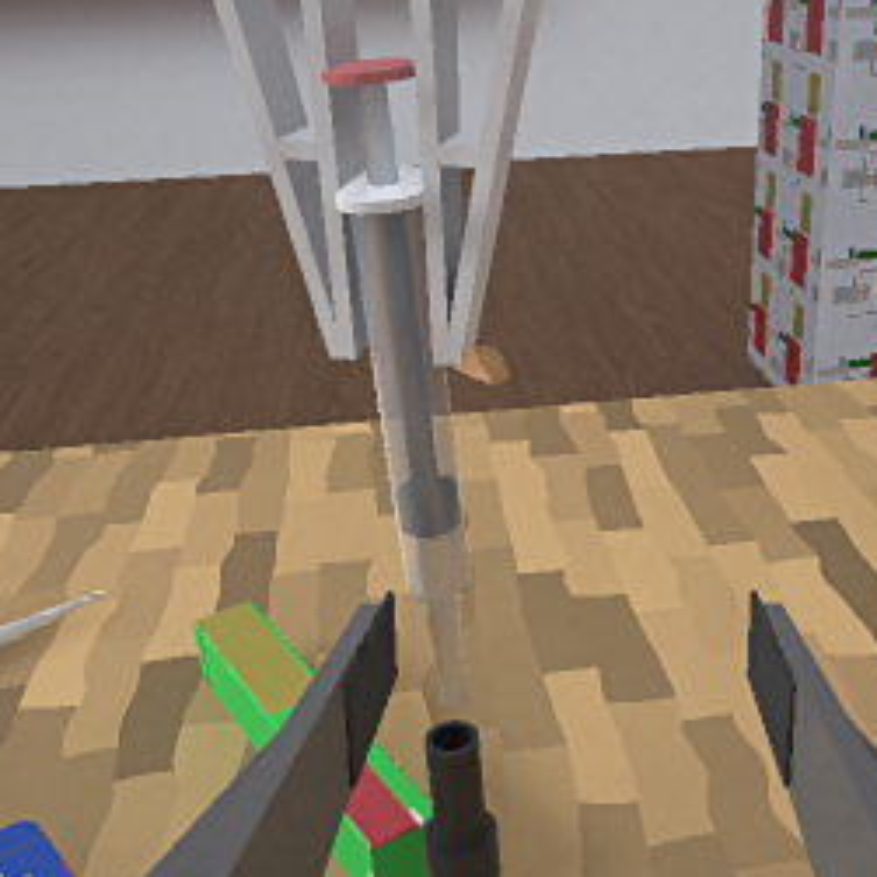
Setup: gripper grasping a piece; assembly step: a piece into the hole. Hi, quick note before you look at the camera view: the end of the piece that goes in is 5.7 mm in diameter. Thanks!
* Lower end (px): (455, 699)
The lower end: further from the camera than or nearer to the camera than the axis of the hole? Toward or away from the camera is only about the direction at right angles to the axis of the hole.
Nearer
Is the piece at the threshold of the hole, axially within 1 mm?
No
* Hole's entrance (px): (451, 737)
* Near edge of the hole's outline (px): (452, 750)
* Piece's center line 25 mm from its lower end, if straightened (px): (444, 576)
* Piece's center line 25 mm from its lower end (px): (438, 579)
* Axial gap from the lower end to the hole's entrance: 0.0103 m
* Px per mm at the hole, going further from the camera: 3.5
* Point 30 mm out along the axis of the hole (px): (437, 596)
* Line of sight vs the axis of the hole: 51.2 deg
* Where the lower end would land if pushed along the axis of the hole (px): (459, 745)
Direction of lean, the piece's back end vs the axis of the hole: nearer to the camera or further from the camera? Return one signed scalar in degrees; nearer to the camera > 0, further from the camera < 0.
+1.4
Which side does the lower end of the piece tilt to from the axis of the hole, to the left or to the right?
Right
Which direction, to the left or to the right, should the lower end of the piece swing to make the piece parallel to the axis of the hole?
Left
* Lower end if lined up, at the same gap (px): (447, 691)
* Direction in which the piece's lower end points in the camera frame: [0.05, 0.87, 0.48]
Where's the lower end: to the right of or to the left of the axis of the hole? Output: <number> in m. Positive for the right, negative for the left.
+0.0013
